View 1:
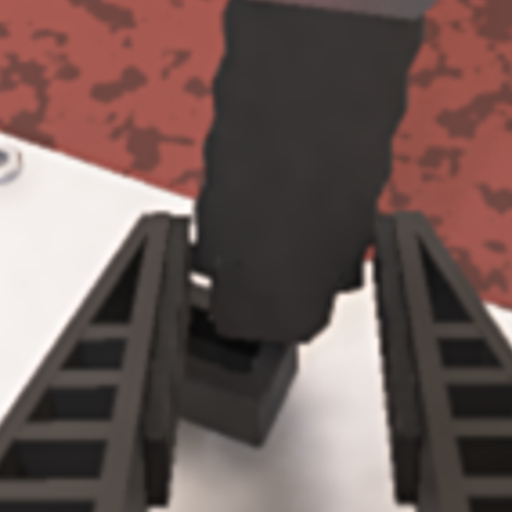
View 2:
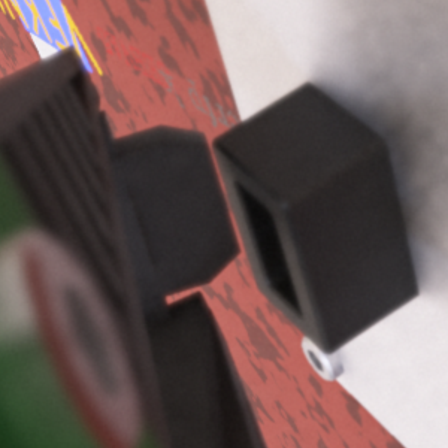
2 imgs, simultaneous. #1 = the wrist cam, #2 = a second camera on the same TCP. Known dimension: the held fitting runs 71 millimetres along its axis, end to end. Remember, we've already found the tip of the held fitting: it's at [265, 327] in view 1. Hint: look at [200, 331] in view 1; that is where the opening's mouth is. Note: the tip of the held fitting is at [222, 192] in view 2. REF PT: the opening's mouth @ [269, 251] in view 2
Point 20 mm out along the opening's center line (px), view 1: [191, 227]
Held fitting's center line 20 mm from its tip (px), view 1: [294, 180]
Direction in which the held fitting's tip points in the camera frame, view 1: [-0.17, 0.85, 0.50]
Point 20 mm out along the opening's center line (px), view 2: [78, 373]
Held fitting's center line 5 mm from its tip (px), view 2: [167, 209]
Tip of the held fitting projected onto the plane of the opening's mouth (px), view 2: [237, 183]
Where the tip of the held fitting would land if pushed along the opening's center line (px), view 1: [265, 335]
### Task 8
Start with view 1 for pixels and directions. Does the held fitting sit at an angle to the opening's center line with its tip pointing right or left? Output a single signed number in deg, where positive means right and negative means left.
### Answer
-10.2
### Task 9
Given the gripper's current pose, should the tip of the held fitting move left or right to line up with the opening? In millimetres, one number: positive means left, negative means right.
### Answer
7
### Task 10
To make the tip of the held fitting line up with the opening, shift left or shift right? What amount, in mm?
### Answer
Left, 7 mm
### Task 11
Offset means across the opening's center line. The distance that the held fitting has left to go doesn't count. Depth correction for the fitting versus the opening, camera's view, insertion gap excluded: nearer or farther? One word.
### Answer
farther
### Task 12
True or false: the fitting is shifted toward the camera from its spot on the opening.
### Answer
True
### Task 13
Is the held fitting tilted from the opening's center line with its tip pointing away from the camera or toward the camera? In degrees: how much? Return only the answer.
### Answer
Toward, 17.9°
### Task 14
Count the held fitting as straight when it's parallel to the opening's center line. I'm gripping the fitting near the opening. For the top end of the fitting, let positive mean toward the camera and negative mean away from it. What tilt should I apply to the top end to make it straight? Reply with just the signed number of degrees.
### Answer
17.9
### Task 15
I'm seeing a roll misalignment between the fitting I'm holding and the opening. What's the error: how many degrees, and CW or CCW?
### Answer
22.9° CCW
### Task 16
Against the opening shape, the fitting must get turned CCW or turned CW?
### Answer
CW
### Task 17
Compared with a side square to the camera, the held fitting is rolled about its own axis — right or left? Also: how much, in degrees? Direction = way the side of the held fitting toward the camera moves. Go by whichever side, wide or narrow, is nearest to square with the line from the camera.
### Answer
Right, 8.2°
